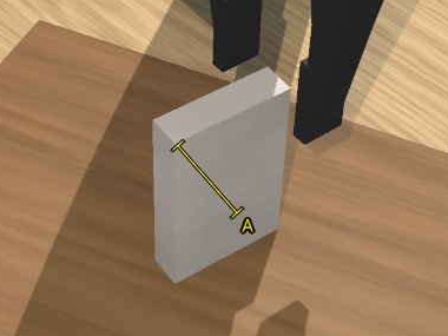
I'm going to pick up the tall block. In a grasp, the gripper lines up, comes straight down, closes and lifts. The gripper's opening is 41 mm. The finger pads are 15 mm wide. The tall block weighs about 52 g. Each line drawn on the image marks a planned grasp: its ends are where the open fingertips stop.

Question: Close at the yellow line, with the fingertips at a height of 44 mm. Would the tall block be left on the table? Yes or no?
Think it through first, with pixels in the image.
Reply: Open fingertips: [177, 145] and [236, 212]
Way in: clear.
The fingers overlap it by 35 mm from their tips.
Width at the pads: 14 mm
Once gripped, the pads press on it head-on.
Weight: about 52 g
Center of mass: [219, 178], 7 mm horizontally from the middle of where it's gripped
The pads can hold that.
Answer: No
